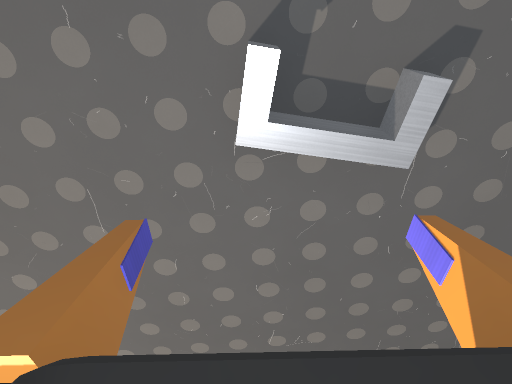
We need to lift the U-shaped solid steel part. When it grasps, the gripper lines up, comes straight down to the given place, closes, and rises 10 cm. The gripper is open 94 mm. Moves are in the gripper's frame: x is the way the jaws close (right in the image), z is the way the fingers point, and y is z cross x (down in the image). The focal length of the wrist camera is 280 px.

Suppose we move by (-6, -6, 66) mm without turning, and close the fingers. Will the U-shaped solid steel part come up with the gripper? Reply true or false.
false
